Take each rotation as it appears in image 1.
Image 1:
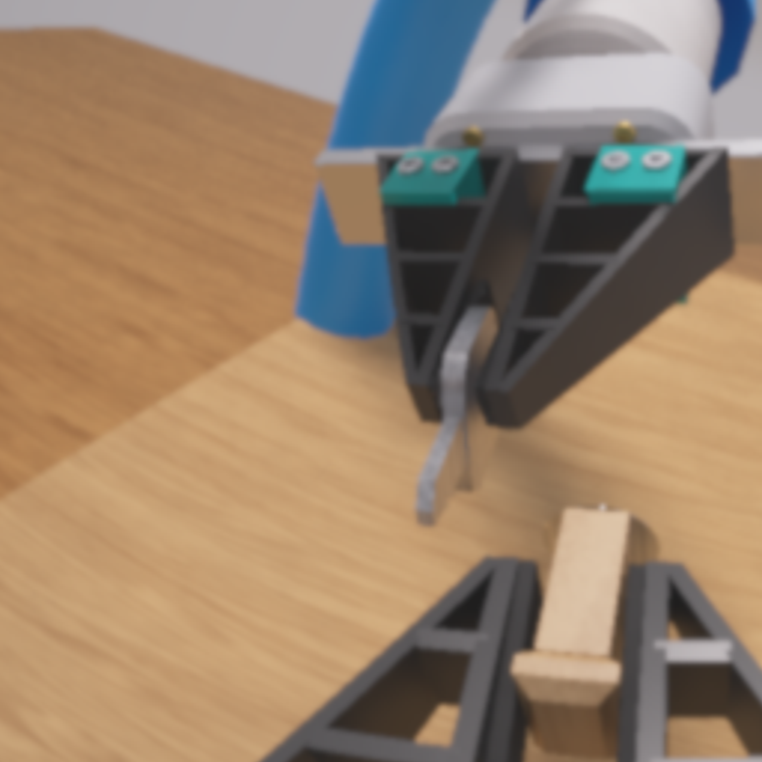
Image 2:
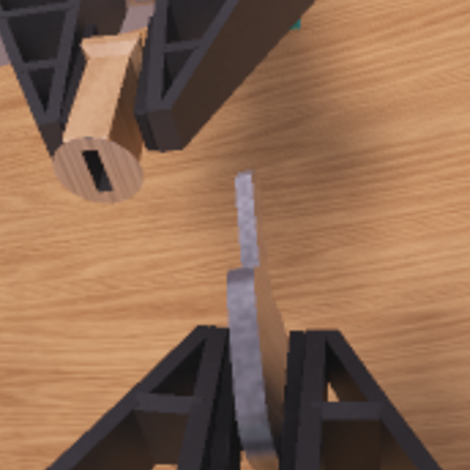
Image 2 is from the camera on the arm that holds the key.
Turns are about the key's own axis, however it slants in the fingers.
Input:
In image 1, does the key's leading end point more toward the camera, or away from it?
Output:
toward
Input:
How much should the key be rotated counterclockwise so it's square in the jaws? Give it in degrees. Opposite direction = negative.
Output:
5
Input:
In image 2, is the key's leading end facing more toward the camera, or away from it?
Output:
away
